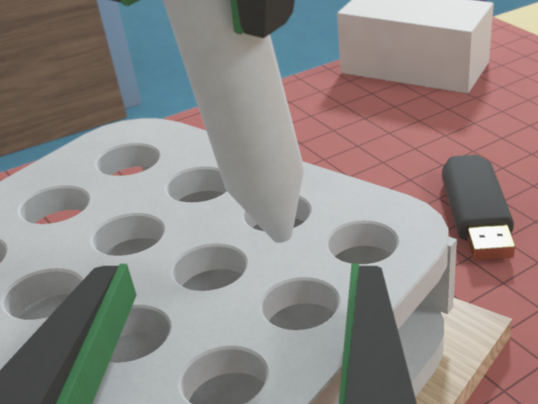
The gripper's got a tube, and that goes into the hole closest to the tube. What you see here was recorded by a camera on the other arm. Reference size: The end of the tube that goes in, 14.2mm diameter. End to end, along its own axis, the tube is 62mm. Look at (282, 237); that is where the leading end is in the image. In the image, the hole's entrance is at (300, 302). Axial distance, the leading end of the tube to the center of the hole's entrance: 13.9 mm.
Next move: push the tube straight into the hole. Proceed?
No. Tilt the tube's rear end 8° right and 5° toward the camera, pivoting on its leading end. Shift the tube 1.8 mm right and 2.8 mm toward the camera. Then slide it straight in.
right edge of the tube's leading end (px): (291, 235)
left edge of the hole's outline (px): (261, 307)
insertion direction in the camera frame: [0.00, 0.75, 0.66]
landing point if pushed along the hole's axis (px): (289, 294)
